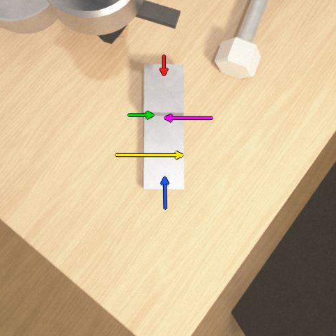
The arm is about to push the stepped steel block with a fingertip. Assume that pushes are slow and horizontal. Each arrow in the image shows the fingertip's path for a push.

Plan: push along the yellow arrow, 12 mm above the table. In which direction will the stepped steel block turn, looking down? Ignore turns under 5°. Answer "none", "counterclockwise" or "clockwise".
counterclockwise

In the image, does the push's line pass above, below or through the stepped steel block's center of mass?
Below it

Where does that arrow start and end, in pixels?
From [116, 155] to [181, 155]
